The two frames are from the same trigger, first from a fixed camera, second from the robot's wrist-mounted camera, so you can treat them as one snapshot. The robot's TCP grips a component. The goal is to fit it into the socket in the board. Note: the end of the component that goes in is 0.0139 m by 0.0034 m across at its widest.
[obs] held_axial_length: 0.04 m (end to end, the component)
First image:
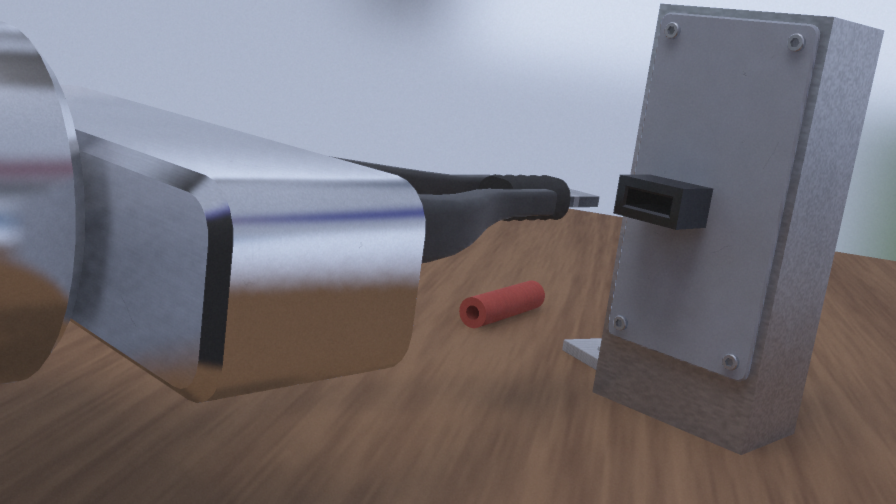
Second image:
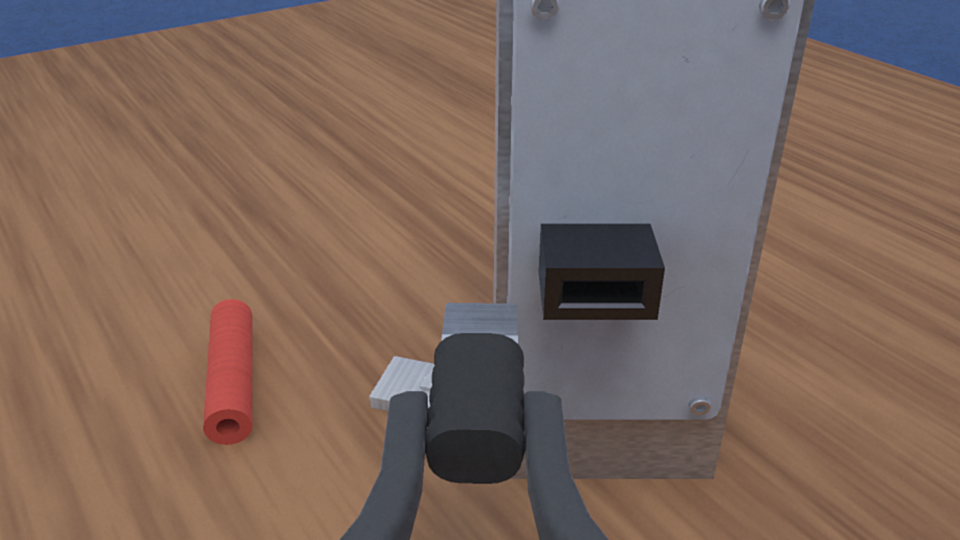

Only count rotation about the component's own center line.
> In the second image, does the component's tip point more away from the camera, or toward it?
Away
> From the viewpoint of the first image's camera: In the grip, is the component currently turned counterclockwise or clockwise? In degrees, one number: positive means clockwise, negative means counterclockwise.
0.0
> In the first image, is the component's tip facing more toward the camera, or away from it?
Away
